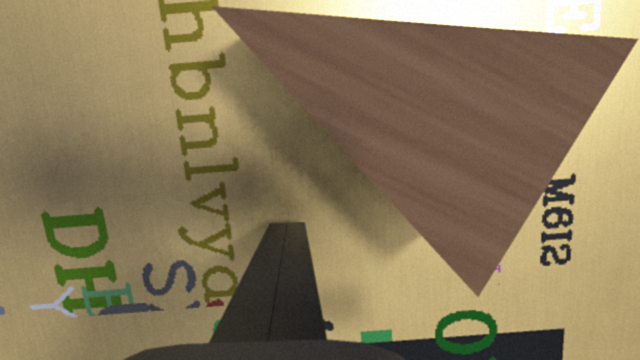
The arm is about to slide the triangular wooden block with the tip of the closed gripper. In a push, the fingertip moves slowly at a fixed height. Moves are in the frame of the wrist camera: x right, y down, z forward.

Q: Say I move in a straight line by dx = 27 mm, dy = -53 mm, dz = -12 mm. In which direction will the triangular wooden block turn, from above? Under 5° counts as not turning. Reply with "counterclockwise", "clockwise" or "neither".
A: clockwise

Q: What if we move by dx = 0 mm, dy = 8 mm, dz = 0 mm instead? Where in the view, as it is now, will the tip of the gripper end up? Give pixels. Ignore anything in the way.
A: [289, 254]

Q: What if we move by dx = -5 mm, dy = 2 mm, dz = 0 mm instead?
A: [272, 233]
